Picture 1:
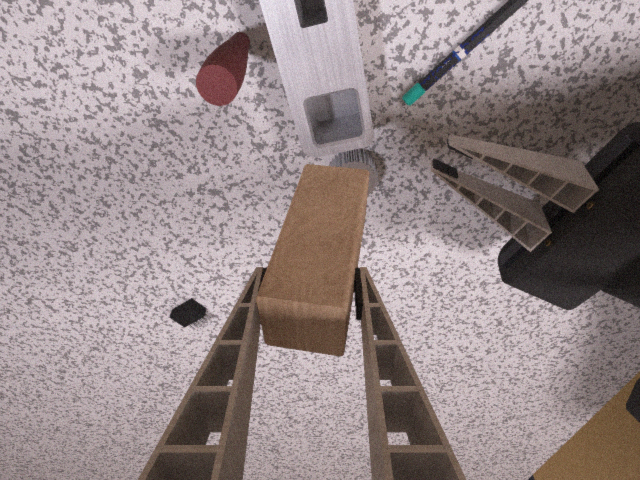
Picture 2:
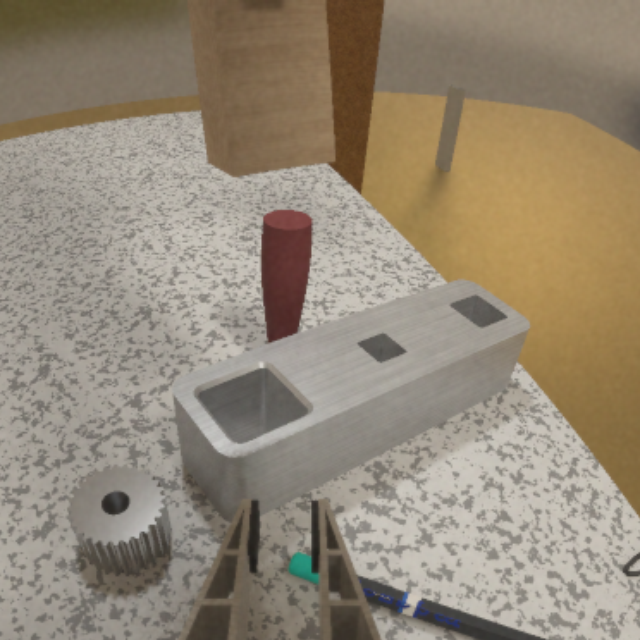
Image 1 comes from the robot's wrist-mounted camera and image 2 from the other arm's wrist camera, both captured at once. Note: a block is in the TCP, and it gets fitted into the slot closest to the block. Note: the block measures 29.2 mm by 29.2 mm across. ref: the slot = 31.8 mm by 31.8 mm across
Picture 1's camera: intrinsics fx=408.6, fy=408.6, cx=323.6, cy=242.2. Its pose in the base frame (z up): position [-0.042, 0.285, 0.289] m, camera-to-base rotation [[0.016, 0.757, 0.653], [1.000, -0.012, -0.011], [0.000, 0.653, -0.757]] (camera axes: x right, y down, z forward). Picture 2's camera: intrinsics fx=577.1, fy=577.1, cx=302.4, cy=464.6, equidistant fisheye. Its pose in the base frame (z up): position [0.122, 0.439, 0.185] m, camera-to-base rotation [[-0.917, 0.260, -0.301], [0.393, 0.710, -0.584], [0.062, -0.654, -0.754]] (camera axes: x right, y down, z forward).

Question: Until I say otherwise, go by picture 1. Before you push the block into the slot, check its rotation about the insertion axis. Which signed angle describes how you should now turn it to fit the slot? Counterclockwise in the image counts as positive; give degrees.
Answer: +13°

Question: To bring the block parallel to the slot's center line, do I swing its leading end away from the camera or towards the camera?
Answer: Away

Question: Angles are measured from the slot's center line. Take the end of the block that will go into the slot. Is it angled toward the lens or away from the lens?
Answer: Toward the lens

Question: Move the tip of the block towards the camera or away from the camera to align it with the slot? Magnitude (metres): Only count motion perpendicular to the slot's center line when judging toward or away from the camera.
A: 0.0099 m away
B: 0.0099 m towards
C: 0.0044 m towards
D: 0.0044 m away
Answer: D

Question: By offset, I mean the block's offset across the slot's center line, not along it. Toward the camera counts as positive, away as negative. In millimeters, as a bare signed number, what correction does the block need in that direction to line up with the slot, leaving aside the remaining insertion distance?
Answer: -4.4

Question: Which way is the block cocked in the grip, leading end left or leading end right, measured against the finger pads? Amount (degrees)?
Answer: 10° right

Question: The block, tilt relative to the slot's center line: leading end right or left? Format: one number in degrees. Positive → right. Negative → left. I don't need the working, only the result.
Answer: 10

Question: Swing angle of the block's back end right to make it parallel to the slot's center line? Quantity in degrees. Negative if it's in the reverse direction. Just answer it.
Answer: 10

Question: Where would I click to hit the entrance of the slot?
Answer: (335, 119)

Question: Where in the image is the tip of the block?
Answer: (336, 192)

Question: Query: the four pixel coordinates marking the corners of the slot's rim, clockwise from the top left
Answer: (304, 100), (355, 89), (363, 136), (316, 146)

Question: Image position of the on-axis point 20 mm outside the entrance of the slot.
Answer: (335, 133)

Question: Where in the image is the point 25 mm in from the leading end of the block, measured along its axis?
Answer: (327, 229)

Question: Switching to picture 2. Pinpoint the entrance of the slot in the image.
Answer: (252, 399)

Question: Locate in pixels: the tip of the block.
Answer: (268, 160)

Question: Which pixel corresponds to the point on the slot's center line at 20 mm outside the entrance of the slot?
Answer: (252, 357)

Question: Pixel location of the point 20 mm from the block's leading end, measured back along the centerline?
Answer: (262, 93)

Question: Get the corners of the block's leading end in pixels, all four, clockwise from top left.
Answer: (206, 162), (297, 147), (338, 161), (233, 178)

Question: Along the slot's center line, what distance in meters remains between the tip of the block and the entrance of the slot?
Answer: 0.0903 m

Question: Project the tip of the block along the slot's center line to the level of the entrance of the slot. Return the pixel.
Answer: (262, 394)

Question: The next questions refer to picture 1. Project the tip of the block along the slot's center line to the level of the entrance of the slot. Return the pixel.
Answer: (332, 112)

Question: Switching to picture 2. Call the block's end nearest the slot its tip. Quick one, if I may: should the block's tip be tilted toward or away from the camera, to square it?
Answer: Away

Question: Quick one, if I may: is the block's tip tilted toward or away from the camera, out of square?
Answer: Toward
